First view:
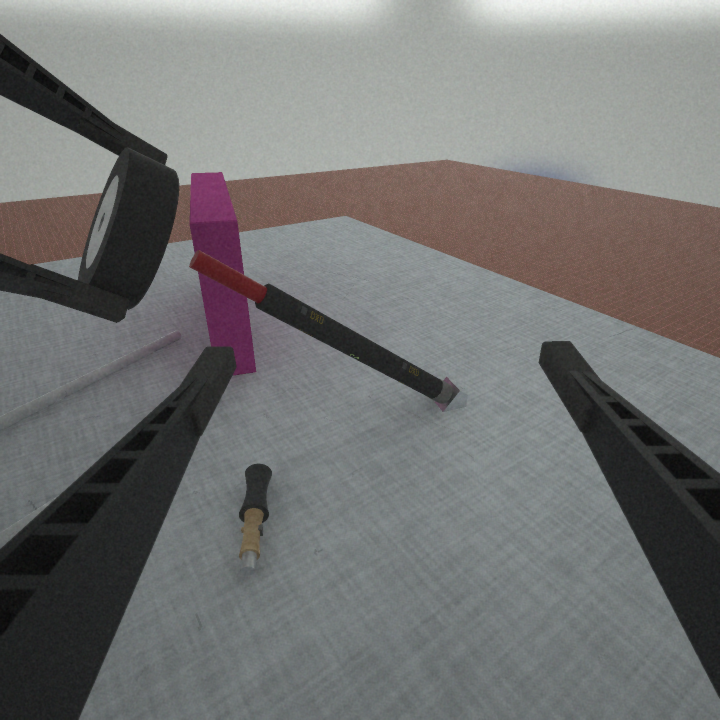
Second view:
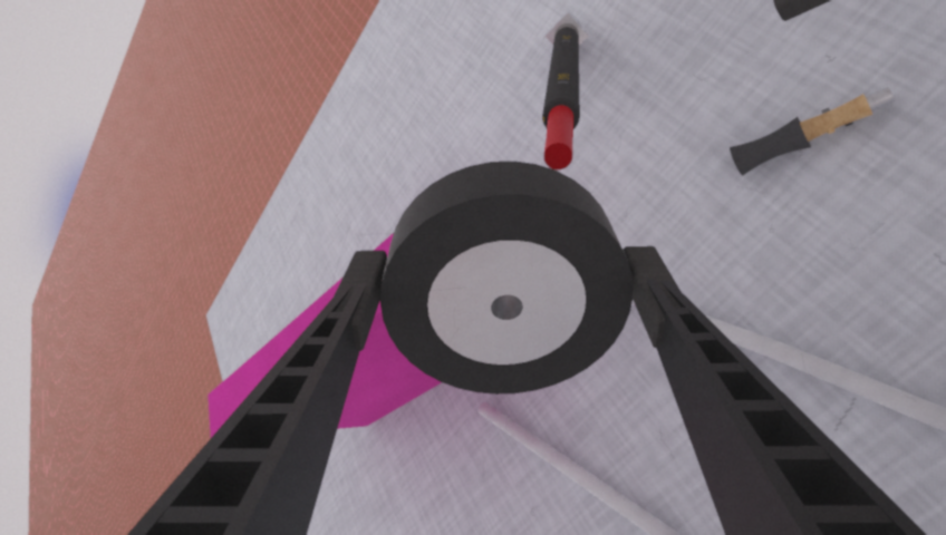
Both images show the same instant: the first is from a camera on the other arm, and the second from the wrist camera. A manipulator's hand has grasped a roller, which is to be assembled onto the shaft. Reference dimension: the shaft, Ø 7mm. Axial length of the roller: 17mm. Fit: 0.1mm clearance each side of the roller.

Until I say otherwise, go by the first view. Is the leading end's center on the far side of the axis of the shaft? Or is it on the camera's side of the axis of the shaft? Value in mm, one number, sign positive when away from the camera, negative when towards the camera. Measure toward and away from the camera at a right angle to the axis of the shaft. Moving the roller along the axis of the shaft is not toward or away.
27.1

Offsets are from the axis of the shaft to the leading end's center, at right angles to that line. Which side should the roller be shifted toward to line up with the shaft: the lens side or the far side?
the lens side

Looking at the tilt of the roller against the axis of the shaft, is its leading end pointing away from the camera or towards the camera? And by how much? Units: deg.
6° away

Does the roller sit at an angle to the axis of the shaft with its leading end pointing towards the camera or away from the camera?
away
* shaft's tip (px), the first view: [194, 258]
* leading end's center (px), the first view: [150, 240]
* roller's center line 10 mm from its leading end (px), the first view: [122, 230]
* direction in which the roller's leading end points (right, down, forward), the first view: [0.75, 0.23, 0.62]
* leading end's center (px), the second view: [502, 264]
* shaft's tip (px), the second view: [558, 156]
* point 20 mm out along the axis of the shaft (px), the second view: [555, 194]
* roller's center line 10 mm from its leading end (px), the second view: [504, 288]
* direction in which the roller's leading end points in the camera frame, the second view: [-0.02, -0.56, 0.83]
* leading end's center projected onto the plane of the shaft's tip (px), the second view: [507, 239]
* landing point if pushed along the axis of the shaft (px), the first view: [180, 256]

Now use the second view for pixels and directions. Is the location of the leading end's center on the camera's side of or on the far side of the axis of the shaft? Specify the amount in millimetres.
25.4 mm to the far side
